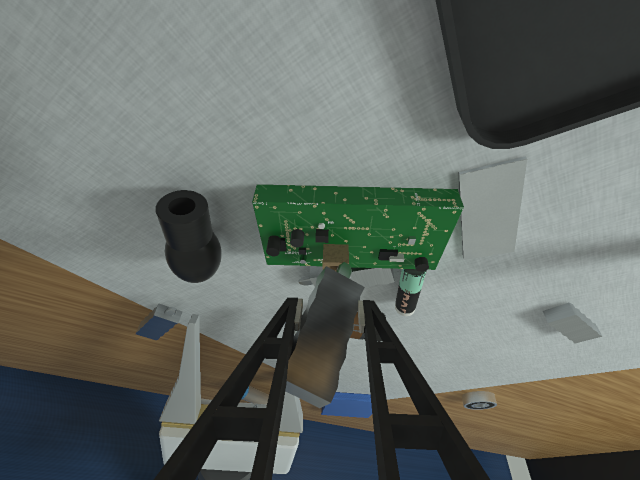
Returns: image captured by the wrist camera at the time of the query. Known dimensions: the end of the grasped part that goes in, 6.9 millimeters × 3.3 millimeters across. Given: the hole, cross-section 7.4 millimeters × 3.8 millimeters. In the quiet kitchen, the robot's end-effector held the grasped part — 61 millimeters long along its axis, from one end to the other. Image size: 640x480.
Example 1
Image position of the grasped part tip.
(346,264)

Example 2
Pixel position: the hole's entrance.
(335,268)

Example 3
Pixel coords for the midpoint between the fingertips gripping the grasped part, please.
(330,303)

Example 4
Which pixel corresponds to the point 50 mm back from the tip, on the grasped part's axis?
(312,363)

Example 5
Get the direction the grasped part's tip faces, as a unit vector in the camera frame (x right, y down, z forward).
[0.30, -0.67, 0.68]

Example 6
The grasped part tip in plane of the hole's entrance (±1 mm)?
no

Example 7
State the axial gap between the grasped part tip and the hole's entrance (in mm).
7.4 mm

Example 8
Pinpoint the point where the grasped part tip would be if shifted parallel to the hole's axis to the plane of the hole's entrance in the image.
(346,251)

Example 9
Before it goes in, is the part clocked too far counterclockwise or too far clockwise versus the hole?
clockwise

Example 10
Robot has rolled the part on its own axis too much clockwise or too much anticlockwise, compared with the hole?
clockwise

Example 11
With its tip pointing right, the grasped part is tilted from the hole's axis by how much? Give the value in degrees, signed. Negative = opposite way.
14.7

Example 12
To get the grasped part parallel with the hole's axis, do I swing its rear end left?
no

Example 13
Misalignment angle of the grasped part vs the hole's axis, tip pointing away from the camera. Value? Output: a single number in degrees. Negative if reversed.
5.6

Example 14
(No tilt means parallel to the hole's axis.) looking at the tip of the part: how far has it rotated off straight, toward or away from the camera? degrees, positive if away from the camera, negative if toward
+5.6°

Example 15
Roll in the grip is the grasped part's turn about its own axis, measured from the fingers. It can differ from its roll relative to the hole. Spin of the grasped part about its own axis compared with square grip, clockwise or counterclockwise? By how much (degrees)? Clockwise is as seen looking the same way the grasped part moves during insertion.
Unclear from this view: somewhere between 36.0° clockwise and 5.0° clockwise. A closer look or another angle would help.

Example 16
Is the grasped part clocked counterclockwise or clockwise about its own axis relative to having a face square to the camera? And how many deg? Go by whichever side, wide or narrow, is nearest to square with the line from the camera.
Can't tell exactly from this view: probably between 41.0° clockwise and 11.0° clockwise. A closer look or another angle would help.

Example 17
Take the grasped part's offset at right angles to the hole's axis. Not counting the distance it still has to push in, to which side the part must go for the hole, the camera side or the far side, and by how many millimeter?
To the far side, 13.6 mm.

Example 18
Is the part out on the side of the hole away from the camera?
No
